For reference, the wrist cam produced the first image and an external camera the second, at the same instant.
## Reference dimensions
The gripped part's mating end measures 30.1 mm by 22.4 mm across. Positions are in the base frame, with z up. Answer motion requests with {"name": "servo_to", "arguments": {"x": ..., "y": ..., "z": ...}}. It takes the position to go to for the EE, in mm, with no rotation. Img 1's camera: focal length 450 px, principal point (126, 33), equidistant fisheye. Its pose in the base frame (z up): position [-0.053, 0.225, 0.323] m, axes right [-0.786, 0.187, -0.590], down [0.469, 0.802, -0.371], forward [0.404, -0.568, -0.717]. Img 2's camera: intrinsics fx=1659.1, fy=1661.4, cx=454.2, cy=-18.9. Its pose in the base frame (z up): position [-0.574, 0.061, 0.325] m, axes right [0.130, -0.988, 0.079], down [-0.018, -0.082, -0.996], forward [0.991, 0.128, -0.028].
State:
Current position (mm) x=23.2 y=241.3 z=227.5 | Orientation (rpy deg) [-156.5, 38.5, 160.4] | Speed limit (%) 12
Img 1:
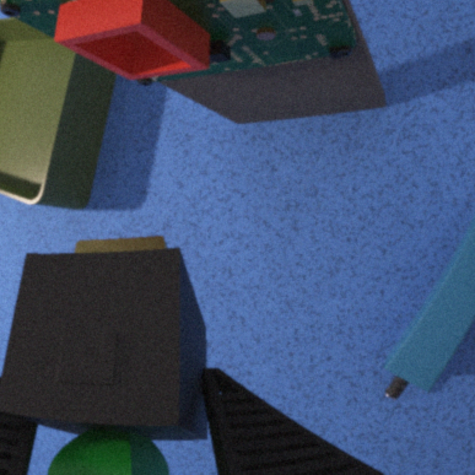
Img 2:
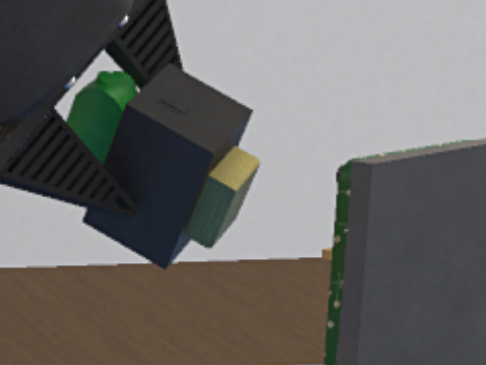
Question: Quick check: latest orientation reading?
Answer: [-156.5, 38.5, 160.4]
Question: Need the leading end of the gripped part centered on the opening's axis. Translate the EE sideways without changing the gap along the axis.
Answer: {"name": "servo_to", "arguments": {"x": 29.1, "y": 239.2, "z": 226.8}}
